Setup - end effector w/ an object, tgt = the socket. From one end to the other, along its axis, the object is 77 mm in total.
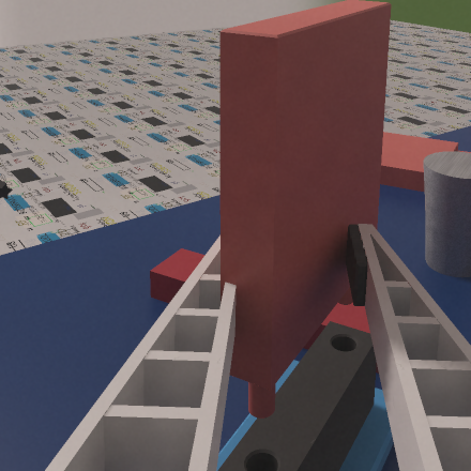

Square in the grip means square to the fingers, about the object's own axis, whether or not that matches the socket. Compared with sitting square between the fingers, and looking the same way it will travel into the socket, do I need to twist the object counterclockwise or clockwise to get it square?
counterclockwise
